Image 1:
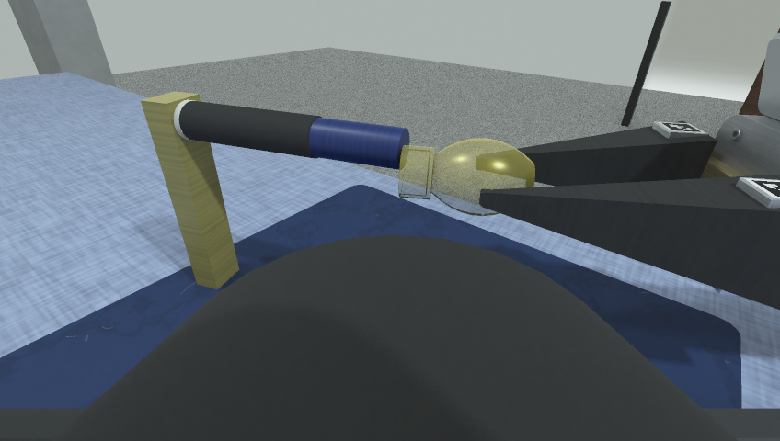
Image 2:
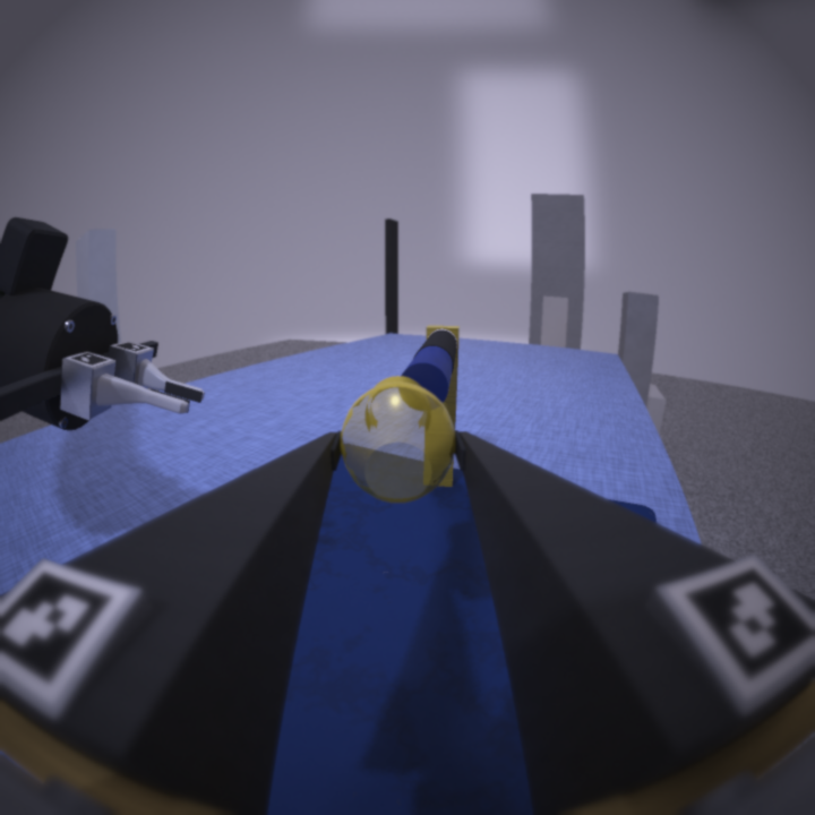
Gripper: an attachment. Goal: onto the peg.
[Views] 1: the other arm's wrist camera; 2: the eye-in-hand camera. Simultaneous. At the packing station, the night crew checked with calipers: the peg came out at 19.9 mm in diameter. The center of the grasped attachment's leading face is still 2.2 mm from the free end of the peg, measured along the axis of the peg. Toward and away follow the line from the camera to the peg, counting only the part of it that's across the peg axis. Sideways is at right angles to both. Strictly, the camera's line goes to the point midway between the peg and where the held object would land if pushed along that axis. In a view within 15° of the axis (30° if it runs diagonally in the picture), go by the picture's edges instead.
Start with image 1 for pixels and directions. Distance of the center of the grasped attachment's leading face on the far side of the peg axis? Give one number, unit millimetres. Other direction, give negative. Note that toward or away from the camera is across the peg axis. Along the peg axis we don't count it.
-6
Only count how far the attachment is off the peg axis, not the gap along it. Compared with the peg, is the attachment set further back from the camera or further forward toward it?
Further forward
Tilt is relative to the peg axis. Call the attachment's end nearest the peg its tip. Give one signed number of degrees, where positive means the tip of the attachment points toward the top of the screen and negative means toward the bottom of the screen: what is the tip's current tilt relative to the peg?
-4
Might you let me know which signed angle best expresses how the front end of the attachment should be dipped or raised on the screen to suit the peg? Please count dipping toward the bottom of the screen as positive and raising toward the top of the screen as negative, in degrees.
-4°
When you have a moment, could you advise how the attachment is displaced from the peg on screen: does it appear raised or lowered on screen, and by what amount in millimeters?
Lowered, 10 mm
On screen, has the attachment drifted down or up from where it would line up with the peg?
Down
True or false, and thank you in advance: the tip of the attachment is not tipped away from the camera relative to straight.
True
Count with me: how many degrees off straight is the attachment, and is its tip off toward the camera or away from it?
9 degrees, toward the camera.
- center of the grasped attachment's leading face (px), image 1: (401, 171)
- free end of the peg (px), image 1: (403, 149)
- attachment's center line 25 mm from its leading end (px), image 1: (456, 175)
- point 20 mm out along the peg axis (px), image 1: (445, 154)
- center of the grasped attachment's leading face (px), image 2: (397, 405)
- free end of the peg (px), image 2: (423, 387)
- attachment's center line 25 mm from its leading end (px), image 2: (398, 427)
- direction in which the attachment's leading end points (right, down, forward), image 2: [-0.01, -0.29, 0.96]
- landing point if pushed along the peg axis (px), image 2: (398, 403)
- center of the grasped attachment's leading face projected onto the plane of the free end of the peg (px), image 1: (397, 170)
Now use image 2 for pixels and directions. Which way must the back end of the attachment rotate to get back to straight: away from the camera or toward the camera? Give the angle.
Away from the camera, 5°
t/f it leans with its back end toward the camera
true
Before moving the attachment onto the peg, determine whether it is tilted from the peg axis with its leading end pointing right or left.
left
